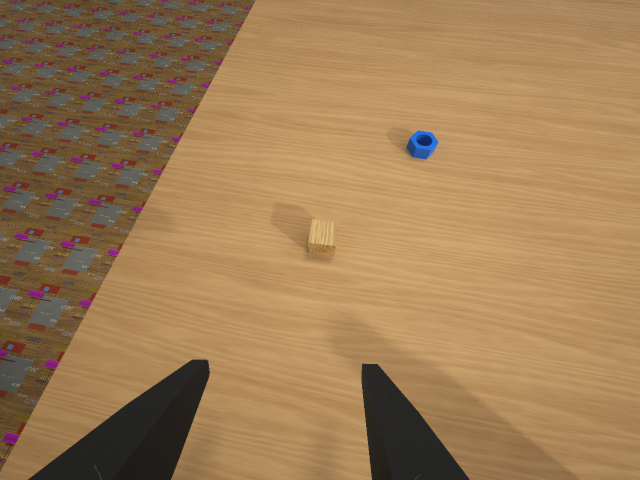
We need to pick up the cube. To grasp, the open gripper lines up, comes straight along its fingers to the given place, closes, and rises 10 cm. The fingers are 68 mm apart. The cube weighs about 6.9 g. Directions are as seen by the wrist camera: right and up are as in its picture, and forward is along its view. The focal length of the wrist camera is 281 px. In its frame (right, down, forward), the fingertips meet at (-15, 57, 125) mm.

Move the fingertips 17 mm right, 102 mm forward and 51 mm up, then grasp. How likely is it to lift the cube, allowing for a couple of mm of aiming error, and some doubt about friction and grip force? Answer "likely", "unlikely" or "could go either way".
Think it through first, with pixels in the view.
Open fingertips: (280, 247) and (364, 249)
Their height above the table: 23 mm
Way in: clear.
Between the pads: nothing. They close 2 mm short of it.
Answer: unlikely

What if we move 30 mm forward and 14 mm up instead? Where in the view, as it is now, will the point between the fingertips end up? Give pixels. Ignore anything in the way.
(291, 317)
